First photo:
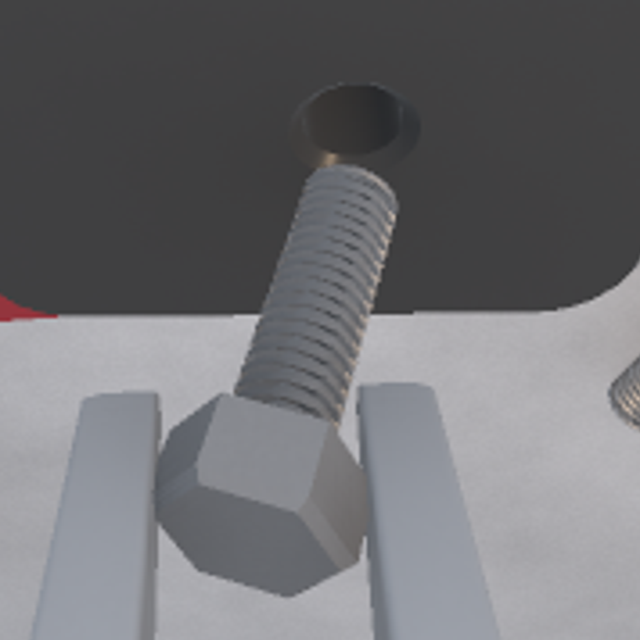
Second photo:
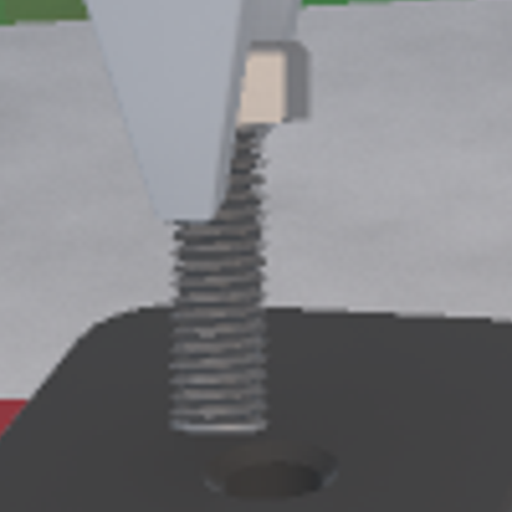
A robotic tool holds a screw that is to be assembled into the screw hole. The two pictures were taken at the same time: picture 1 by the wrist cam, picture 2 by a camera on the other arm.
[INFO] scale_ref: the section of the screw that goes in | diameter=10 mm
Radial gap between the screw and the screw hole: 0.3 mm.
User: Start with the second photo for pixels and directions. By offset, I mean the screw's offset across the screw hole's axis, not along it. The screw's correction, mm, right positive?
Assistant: 5 mm
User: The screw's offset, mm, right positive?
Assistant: -5 mm
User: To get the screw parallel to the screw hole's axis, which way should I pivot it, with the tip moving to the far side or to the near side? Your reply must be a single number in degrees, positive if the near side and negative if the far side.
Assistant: -17.0
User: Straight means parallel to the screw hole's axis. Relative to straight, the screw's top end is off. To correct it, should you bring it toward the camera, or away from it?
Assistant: toward
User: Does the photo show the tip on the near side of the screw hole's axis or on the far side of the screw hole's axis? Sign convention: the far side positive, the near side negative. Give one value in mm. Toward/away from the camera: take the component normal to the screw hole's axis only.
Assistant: 2
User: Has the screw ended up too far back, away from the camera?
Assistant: Yes
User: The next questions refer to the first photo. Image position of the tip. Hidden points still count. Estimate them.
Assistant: (351,196)
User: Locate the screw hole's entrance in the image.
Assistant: (354,131)
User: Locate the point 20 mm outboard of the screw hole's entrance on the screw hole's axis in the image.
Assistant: (372,288)
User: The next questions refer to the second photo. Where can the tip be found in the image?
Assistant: (219,427)
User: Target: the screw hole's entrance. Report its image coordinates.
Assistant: (271,470)
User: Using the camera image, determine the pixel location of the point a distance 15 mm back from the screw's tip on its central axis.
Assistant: (219,276)
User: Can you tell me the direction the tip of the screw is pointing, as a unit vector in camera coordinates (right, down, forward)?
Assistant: [-0.01, 0.98, 0.20]
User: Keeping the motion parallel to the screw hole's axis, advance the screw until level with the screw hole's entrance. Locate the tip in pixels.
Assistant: (222,465)
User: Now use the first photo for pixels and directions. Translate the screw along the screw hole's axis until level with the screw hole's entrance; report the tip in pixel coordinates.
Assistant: (348,166)
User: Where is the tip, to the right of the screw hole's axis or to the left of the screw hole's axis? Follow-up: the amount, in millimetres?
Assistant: Left, 1 mm
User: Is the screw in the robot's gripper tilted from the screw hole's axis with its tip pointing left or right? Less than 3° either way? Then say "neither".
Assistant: Right
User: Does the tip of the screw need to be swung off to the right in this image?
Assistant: No.
